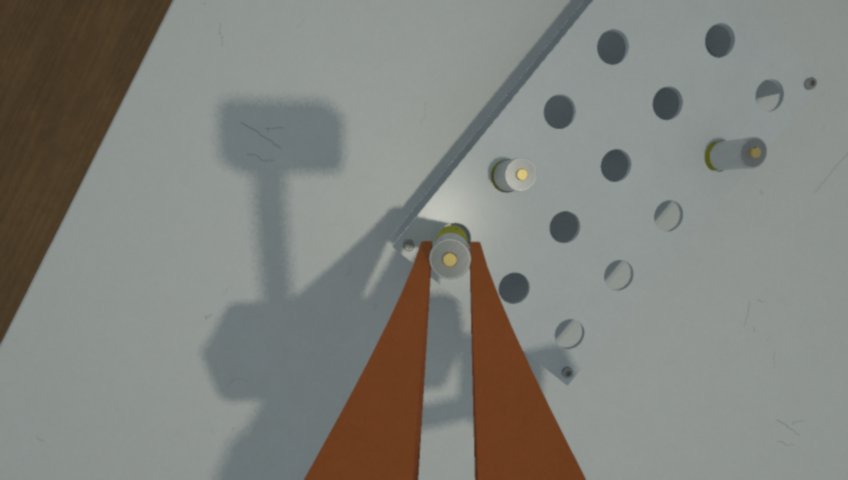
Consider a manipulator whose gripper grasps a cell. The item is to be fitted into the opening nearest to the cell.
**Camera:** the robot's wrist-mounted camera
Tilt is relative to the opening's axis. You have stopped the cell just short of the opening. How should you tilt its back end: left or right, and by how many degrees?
Right, 11.3°
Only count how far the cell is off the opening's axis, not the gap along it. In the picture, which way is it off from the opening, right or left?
left
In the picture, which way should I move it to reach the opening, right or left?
right
